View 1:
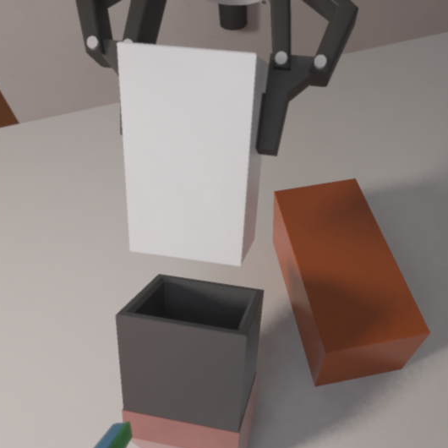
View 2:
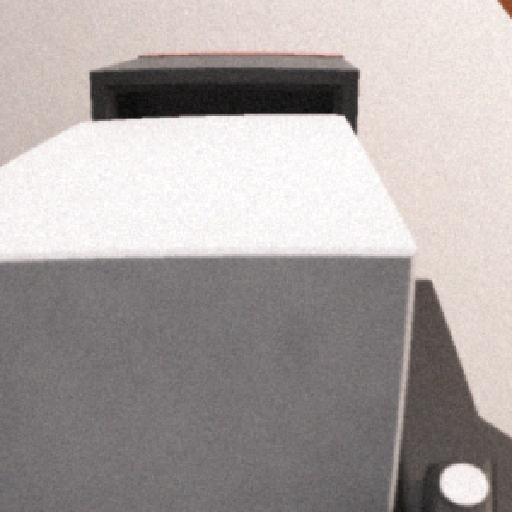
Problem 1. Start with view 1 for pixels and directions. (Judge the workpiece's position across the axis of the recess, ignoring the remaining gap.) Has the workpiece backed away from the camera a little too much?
Yes
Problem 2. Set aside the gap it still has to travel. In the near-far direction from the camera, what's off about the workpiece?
It's too far from the camera.
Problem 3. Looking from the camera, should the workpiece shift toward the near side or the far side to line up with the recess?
Near side
